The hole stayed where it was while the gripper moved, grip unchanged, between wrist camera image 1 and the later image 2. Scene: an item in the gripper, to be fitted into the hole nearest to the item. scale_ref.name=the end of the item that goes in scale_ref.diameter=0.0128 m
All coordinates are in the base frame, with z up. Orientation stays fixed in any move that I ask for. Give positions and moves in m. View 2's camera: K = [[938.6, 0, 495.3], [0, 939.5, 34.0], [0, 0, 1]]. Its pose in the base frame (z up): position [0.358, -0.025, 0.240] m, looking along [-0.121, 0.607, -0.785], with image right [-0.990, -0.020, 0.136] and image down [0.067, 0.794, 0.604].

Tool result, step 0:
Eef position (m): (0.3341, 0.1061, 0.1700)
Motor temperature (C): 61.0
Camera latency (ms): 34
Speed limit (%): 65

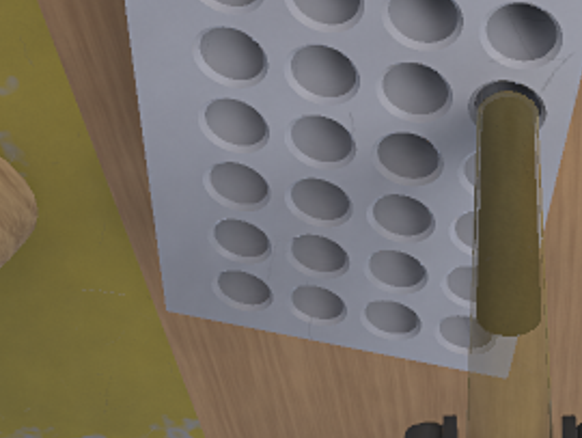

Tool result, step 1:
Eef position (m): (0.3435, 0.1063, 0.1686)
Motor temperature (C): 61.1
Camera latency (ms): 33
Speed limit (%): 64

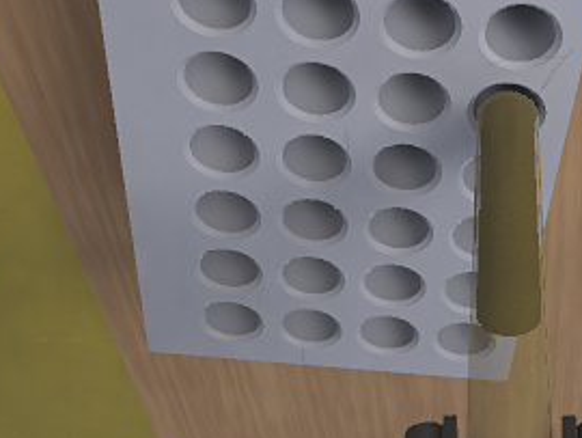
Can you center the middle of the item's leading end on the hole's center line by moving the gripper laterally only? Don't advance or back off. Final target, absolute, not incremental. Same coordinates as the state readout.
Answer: (0.3437, 0.1068, 0.1686)

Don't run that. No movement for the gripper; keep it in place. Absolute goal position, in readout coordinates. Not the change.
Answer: (0.3435, 0.1063, 0.1686)
